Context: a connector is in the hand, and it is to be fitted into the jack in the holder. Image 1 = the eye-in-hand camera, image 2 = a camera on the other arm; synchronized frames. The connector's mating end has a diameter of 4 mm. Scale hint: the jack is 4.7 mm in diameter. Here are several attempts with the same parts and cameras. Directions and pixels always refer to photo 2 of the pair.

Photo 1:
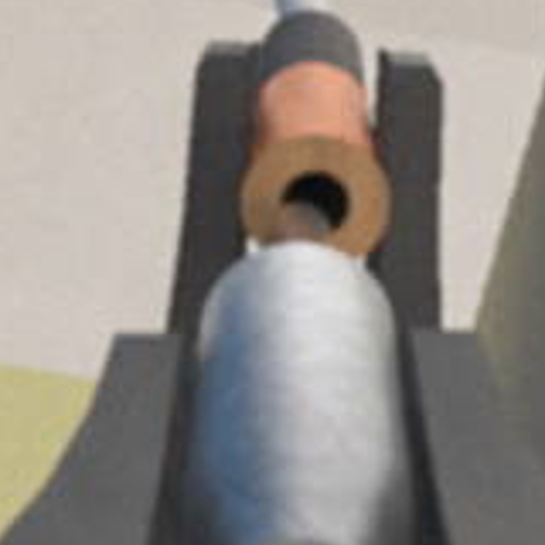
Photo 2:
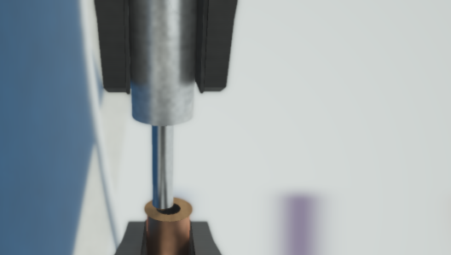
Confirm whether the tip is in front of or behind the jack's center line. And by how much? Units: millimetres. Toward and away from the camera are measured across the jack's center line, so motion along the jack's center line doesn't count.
in front, 1.4 mm
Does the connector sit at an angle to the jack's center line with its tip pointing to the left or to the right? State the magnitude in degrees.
0°
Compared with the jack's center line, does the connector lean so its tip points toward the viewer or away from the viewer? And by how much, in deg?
toward, 1°
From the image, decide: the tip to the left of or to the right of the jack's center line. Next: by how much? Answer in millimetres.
left, 1.1 mm

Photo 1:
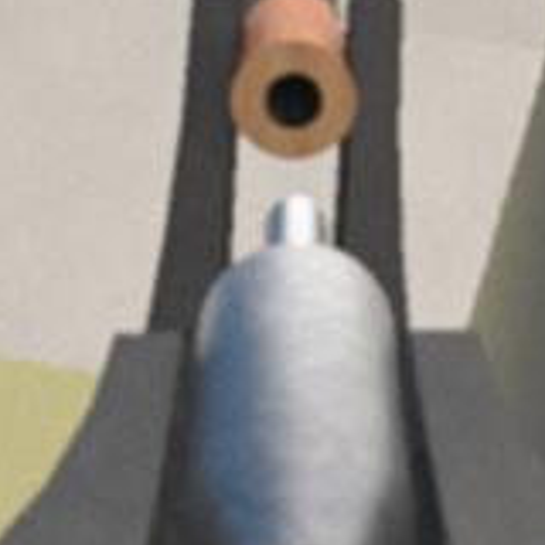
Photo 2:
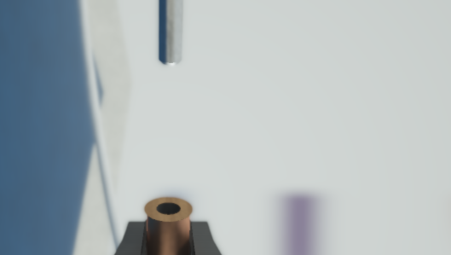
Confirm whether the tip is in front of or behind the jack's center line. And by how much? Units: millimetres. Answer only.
0.0 mm
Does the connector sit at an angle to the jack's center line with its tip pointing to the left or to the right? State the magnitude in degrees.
0°
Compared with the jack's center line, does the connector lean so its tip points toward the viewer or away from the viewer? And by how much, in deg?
0°
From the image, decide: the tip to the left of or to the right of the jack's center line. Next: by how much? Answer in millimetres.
0.0 mm

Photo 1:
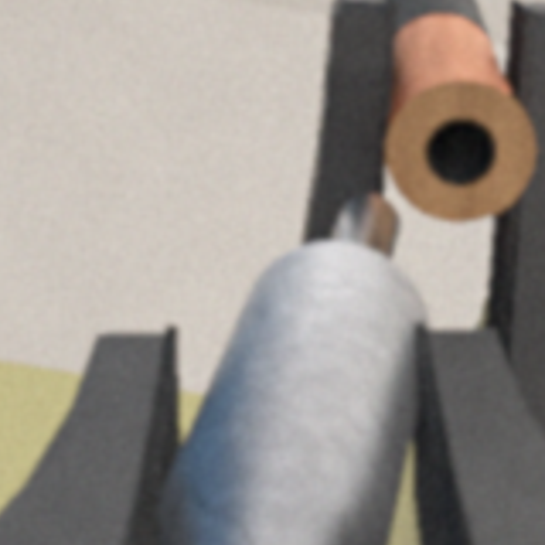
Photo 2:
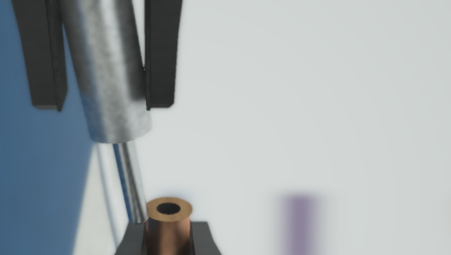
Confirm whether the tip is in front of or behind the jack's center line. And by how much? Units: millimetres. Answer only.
in front, 4.7 mm
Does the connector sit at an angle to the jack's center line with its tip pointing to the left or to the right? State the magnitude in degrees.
right, 8°
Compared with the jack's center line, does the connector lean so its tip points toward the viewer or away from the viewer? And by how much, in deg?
away, 1°
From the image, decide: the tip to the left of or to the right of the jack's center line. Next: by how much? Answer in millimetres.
left, 5.5 mm

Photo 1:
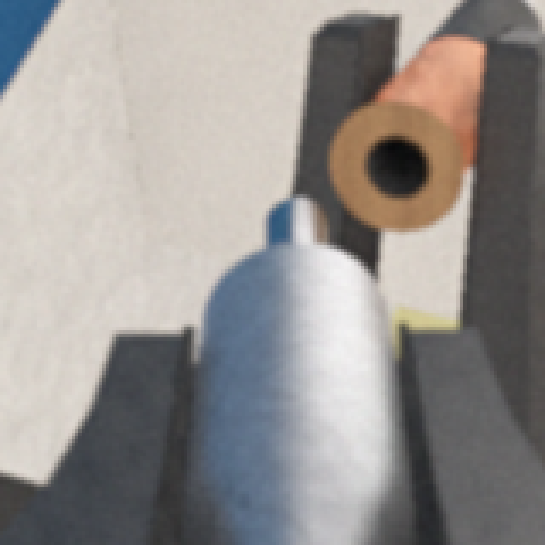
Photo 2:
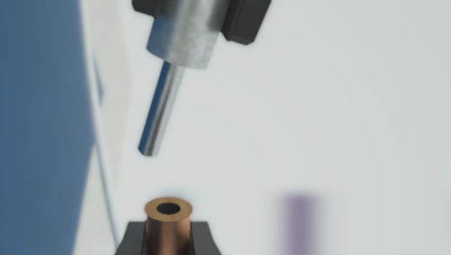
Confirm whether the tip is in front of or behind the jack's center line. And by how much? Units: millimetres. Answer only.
in front, 0.4 mm
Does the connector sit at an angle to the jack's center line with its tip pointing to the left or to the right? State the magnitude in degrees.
left, 16°
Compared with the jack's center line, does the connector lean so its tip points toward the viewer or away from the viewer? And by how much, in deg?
toward, 1°
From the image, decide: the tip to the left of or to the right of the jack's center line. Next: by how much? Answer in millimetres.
left, 4.0 mm

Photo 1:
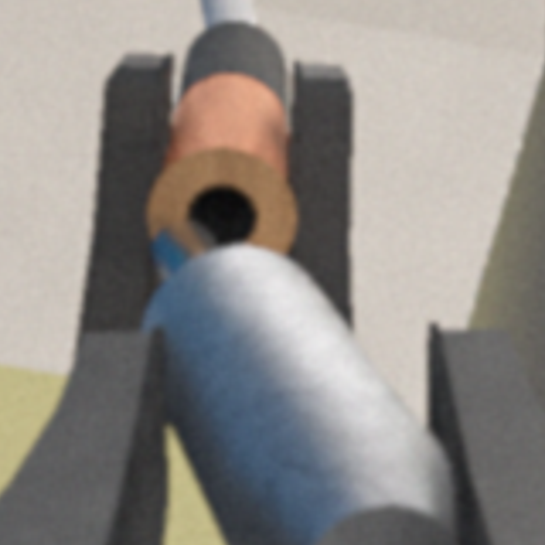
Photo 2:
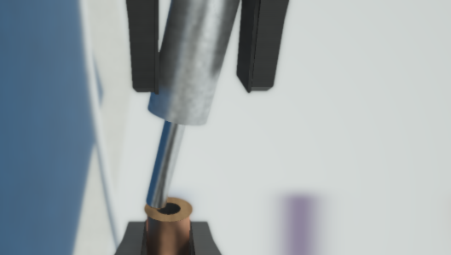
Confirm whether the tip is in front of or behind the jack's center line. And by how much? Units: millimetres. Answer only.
in front, 1.7 mm
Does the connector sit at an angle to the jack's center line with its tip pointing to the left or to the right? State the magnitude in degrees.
left, 12°
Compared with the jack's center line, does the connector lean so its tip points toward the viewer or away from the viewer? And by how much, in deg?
toward, 4°
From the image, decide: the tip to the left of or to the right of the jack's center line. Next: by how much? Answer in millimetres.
left, 2.6 mm

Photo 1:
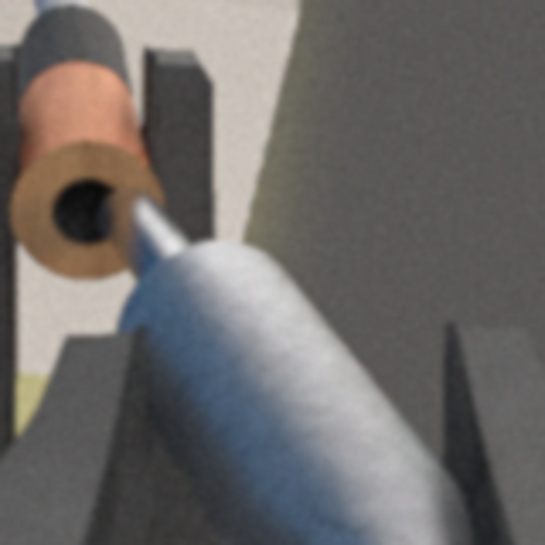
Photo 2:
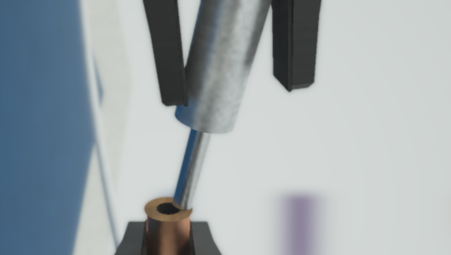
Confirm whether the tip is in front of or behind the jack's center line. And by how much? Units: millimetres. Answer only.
behind, 0.1 mm
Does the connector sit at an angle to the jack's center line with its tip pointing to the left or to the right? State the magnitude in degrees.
left, 11°
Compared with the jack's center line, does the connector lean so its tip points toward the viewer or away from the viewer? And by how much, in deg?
away, 1°
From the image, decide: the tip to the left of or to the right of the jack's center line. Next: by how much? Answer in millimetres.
right, 2.5 mm
